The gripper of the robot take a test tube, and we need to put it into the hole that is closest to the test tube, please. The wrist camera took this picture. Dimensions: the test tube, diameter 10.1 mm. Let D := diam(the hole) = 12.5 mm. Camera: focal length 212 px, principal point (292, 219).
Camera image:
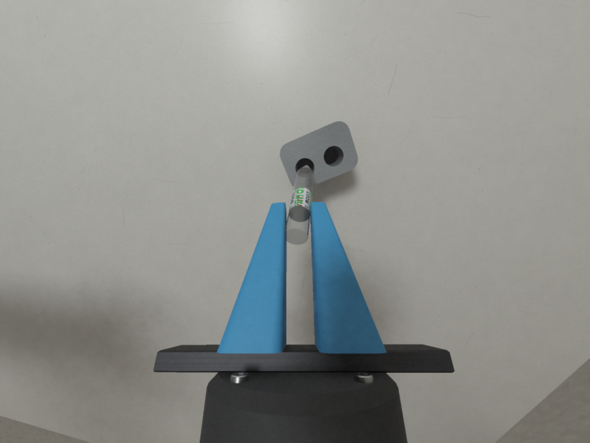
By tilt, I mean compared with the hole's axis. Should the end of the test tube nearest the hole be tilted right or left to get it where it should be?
left
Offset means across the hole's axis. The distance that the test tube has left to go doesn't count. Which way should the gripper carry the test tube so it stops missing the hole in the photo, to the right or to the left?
It should carry it to the left.
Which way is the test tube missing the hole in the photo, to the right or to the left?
It's missing it to the right.
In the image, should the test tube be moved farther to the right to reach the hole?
No
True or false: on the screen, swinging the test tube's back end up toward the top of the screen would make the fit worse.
False
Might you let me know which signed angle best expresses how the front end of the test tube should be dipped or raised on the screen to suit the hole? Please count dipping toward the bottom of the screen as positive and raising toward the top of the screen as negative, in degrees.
+26.2°
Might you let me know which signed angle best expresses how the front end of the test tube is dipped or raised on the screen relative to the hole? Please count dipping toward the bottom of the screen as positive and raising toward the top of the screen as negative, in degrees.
-26.2°
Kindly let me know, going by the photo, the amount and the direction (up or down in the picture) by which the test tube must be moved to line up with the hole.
Down, 1.3 mm
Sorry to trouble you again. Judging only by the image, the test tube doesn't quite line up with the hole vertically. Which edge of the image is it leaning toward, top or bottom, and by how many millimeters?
Top, 1.3 mm
